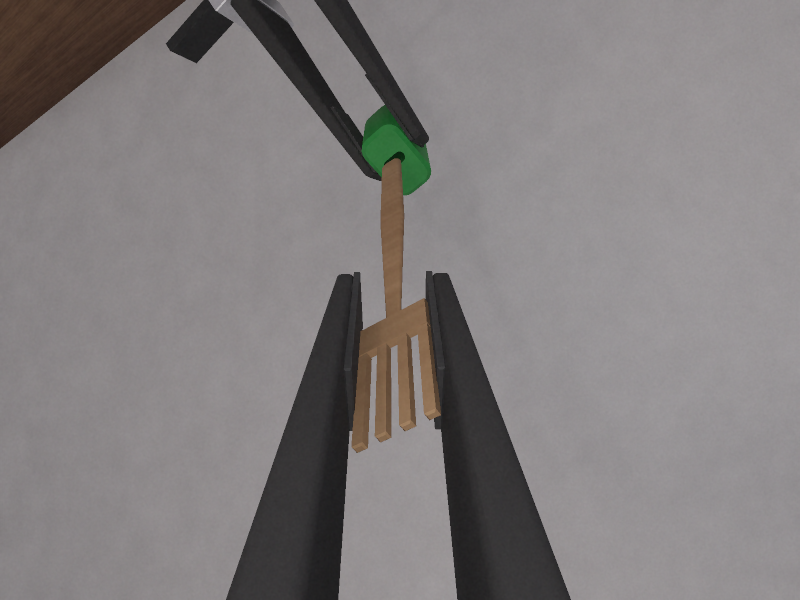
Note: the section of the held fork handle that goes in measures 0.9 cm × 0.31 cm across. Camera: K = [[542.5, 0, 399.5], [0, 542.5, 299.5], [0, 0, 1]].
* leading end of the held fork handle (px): [391, 162]
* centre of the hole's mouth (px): [394, 161]
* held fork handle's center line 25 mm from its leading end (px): [391, 183]
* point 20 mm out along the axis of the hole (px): [394, 176]
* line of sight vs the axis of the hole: 18 deg
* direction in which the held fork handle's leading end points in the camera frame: [-0.02, -0.53, 0.84]
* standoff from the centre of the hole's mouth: 11.6 mm
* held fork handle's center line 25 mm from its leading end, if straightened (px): [391, 183]
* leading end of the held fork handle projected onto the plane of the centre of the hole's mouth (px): [391, 154]
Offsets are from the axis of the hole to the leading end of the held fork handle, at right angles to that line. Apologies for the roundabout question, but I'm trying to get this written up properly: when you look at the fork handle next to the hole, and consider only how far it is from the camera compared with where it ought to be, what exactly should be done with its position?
Move it farther from the camera
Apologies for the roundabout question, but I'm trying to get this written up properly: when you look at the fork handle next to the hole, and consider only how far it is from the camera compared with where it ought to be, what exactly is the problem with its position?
It's too close to the camera
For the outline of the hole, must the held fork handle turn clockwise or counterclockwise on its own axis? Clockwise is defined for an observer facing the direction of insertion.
counterclockwise
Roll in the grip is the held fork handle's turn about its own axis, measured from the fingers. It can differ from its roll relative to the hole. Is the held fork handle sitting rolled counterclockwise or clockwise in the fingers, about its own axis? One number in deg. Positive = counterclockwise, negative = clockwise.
+31
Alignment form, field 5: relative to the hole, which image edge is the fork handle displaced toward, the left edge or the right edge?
Left edge
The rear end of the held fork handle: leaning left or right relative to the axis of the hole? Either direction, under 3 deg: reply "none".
none
